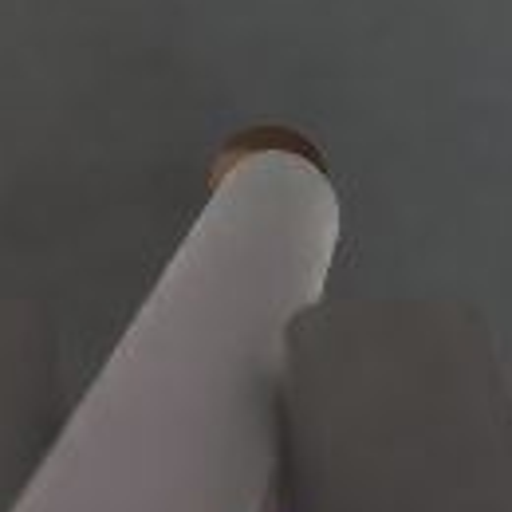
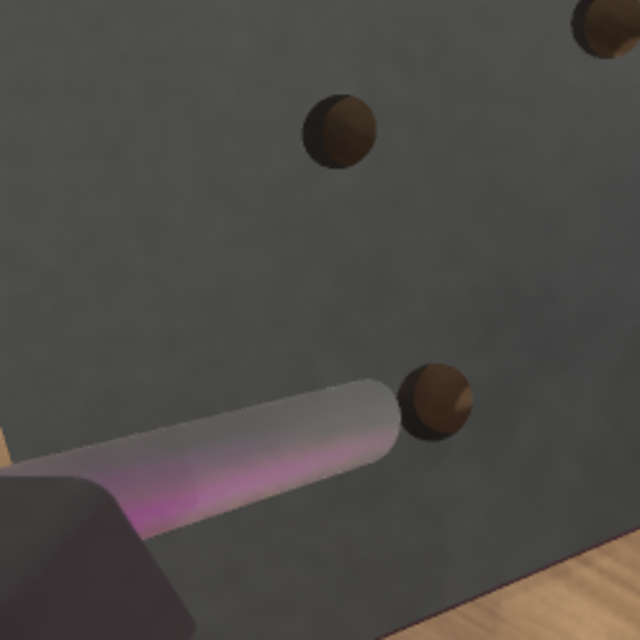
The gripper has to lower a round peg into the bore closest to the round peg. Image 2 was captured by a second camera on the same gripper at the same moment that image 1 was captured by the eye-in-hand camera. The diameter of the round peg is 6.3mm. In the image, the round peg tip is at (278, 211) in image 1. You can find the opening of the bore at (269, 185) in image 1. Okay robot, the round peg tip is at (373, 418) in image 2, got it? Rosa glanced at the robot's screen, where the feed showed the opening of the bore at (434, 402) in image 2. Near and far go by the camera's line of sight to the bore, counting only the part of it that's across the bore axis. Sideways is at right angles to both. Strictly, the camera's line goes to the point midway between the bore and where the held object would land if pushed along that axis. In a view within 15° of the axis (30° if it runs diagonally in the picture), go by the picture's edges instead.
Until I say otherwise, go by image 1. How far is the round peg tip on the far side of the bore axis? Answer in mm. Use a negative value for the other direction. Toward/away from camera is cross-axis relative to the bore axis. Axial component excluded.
-0.7
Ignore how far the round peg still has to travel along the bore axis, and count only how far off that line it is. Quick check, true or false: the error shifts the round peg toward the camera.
True
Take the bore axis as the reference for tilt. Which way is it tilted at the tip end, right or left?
right
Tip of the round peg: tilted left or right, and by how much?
Right by 10°
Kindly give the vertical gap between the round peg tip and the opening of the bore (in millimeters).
7.2
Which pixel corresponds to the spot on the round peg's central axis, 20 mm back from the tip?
(218, 345)
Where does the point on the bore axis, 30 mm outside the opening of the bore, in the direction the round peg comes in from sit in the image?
(322, 427)
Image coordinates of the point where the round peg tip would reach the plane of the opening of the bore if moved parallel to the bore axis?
(269, 171)
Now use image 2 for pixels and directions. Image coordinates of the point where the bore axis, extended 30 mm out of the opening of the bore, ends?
(76, 559)
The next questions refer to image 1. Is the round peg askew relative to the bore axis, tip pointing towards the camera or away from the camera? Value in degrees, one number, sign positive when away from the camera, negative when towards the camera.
5
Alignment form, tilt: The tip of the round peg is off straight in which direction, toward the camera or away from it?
The tip is off straight by 5° away from the camera.
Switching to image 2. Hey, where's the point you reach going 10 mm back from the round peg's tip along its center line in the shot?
(244, 456)
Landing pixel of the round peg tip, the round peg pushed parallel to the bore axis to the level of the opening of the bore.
(434, 393)
